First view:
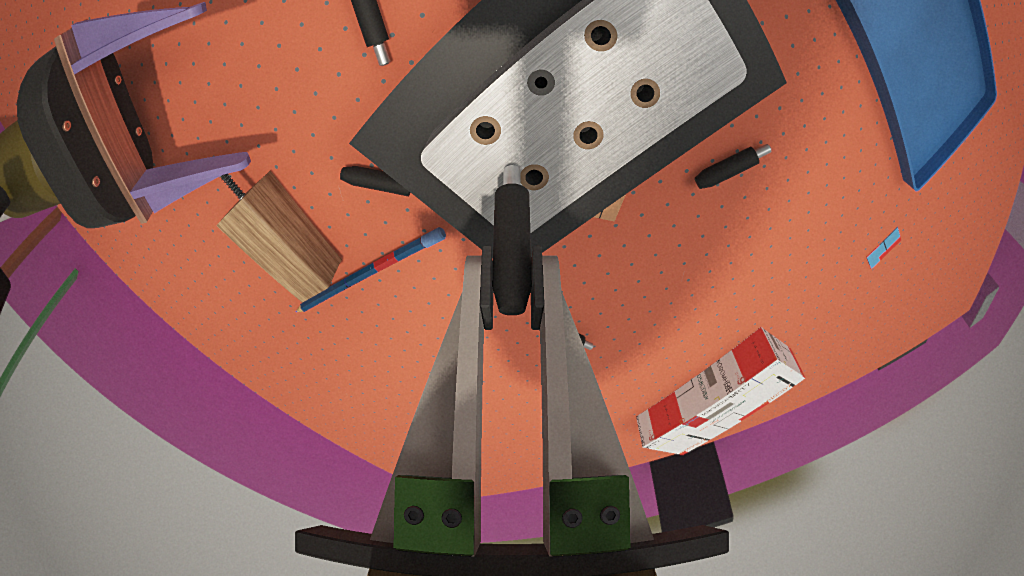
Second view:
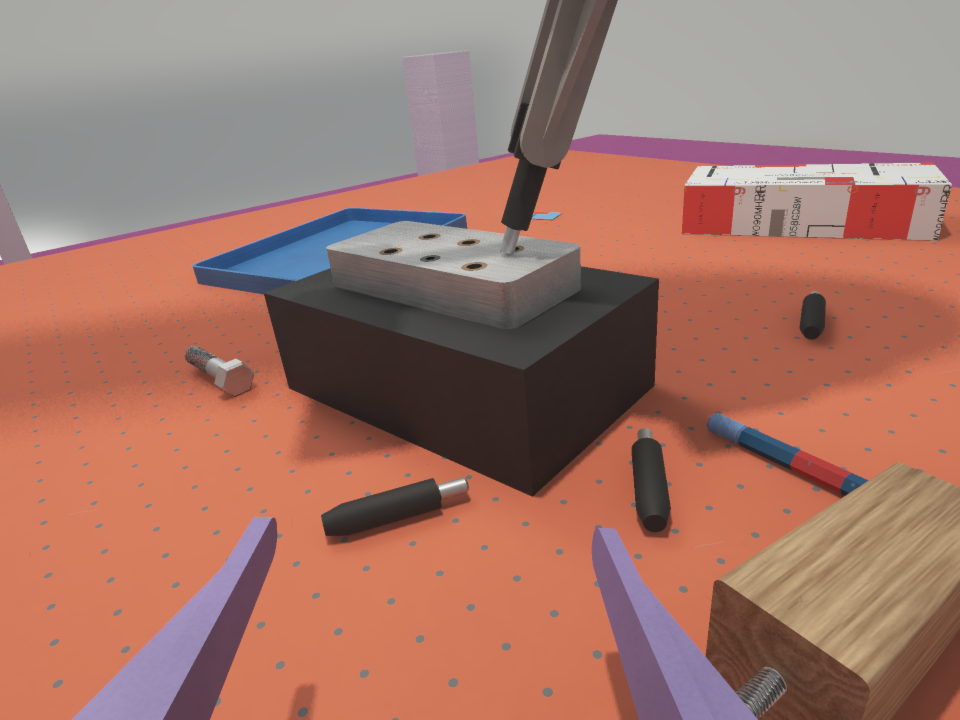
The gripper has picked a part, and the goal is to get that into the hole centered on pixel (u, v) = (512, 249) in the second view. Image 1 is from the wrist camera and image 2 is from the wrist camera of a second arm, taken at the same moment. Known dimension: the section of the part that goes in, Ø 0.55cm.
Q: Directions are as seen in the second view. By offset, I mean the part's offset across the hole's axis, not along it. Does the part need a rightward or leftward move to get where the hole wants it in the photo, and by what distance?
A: Rightward, 2.5 mm
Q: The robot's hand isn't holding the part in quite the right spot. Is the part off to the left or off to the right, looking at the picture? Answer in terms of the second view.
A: It's off to the left.
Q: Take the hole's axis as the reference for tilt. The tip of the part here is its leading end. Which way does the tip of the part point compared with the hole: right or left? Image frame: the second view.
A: Left
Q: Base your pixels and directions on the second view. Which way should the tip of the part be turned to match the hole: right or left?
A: Right
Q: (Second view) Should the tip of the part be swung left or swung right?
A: It should be swung right.
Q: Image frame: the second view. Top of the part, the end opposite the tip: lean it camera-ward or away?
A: Camera-ward
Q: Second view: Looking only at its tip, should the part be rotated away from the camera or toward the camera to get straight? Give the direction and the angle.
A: Away from the camera, 2°
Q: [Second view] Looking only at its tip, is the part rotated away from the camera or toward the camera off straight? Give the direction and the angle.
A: Toward the camera, 2°
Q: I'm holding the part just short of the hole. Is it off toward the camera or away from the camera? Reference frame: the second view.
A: It's off toward the camera.
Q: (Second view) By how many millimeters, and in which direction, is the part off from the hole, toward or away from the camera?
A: 7.8 mm toward the camera
